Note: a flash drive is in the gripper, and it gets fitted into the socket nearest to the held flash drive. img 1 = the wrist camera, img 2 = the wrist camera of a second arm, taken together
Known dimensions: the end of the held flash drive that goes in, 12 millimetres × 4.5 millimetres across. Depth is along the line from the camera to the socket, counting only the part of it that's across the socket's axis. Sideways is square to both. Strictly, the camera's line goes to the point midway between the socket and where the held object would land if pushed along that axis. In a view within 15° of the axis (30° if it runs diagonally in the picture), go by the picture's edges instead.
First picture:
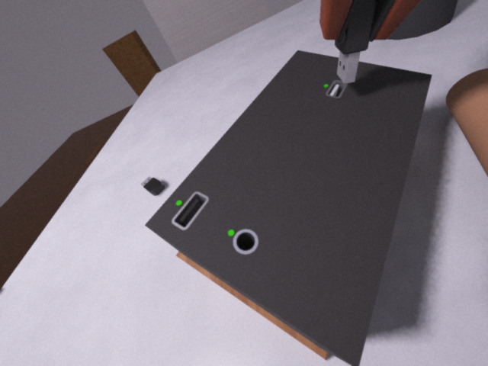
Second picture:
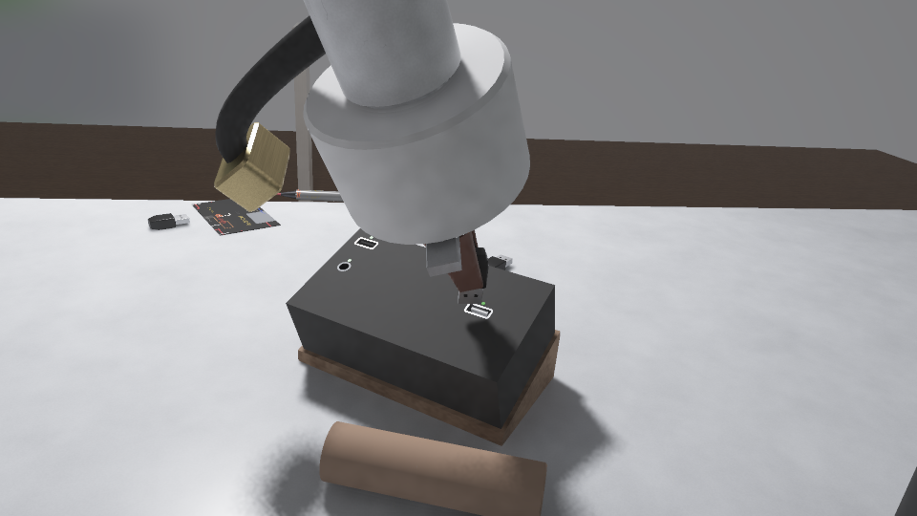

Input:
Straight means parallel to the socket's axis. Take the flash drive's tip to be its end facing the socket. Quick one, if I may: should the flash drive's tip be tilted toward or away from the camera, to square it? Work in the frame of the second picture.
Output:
Away
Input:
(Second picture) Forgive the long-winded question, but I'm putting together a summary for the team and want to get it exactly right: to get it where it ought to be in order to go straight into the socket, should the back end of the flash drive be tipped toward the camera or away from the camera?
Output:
Toward
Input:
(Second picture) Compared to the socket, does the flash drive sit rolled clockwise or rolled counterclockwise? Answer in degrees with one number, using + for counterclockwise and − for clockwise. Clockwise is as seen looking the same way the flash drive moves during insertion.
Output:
31
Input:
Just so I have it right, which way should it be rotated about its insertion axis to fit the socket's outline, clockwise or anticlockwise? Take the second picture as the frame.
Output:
Clockwise
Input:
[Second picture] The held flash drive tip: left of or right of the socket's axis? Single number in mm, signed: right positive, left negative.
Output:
-4
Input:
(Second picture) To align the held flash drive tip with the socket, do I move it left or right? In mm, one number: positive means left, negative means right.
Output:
-4
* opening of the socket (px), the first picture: (336, 88)
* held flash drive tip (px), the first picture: (345, 77)
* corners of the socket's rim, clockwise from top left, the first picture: (335, 80), (346, 83), (338, 97), (327, 94)
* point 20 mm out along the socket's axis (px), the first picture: (350, 44)
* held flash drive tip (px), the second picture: (469, 301)
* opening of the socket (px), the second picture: (478, 310)
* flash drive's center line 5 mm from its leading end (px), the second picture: (470, 294)
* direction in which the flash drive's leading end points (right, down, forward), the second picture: [-0.08, 0.82, 0.57]
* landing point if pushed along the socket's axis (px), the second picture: (470, 312)
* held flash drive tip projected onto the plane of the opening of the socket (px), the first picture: (340, 93)
